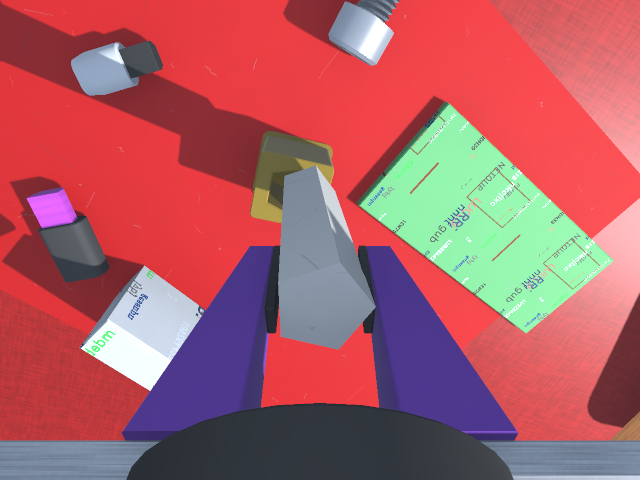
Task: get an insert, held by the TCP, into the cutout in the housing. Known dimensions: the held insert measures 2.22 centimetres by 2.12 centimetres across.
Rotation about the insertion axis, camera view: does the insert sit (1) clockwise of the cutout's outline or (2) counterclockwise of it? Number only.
2
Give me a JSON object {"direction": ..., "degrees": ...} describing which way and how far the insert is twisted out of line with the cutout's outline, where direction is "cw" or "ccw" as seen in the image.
{"direction": "ccw", "degrees": 14}
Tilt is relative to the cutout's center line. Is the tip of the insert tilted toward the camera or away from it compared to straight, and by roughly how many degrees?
Away from the camera, 3°
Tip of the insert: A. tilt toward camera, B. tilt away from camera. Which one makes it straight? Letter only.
A
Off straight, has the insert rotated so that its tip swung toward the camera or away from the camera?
Away from the camera
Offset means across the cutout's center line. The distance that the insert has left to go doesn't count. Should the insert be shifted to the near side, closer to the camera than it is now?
No
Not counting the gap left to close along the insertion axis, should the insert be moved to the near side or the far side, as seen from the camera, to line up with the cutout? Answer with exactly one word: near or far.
far
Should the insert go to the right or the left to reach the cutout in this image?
The left
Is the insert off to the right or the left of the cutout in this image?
The right
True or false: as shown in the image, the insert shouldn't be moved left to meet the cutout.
False
